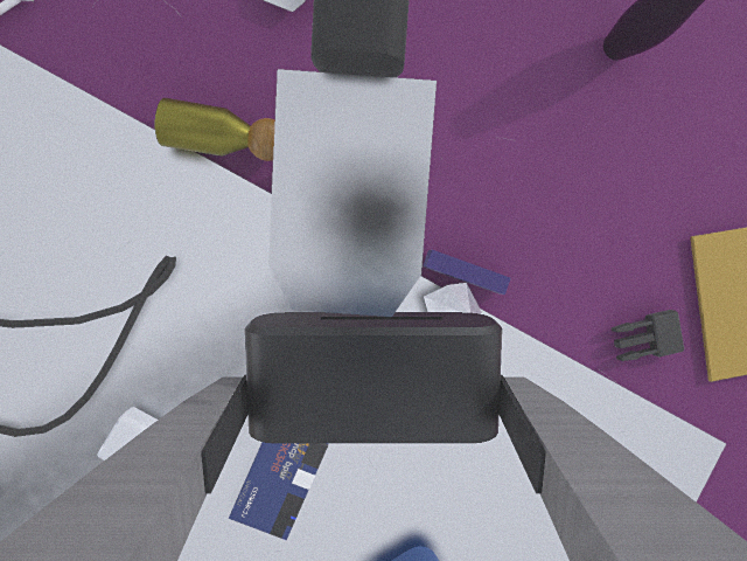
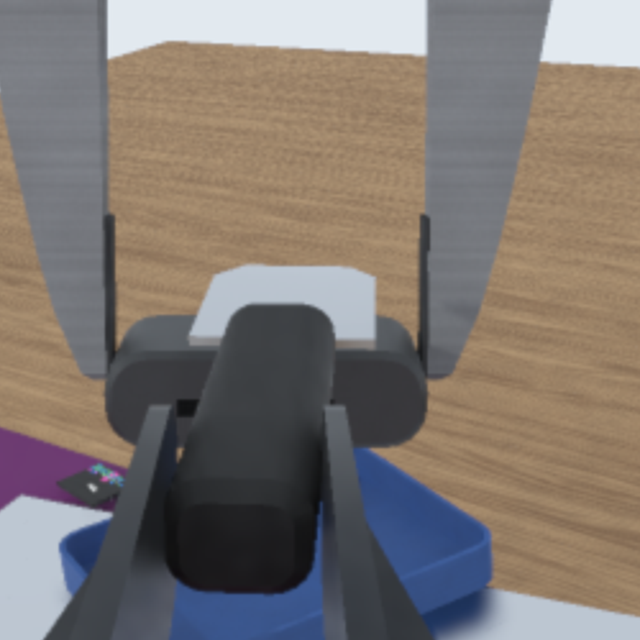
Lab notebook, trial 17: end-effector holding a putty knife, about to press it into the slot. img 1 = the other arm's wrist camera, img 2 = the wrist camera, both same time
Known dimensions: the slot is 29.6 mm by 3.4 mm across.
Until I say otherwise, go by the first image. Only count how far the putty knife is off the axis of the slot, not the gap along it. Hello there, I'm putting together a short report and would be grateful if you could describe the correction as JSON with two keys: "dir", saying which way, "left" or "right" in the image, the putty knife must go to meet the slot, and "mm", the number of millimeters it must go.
{"dir": "right", "mm": 8.2}
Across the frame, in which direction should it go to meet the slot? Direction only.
right
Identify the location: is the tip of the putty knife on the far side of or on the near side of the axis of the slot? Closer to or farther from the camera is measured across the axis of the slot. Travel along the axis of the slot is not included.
near side
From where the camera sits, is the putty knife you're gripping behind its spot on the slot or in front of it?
In front
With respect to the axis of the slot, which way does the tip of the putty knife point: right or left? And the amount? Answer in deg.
left, 4.0°
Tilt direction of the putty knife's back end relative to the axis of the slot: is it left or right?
right
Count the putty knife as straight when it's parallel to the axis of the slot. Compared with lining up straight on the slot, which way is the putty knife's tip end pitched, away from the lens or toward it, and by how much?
Toward the lens, 2.0°
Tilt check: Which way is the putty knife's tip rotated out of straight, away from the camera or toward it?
The tip is rotated 2.0° toward the camera.
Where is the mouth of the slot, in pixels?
(381, 318)
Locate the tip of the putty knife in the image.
(342, 313)
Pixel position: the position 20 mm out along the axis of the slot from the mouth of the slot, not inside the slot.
(381, 235)
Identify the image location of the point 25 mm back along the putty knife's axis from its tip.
(351, 175)
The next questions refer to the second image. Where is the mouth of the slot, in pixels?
(255, 408)
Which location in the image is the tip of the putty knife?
(297, 268)
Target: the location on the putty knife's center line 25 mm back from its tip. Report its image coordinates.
(288, 309)
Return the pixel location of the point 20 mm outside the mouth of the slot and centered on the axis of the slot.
(253, 445)
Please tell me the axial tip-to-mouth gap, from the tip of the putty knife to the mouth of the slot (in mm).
7.4 mm
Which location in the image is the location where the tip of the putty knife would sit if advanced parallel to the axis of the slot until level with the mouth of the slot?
(297, 258)
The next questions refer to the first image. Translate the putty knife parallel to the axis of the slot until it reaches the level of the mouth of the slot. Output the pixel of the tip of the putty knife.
(342, 352)
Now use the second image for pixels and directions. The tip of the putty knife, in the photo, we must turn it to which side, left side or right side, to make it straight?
left
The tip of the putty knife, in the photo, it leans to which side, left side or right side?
right
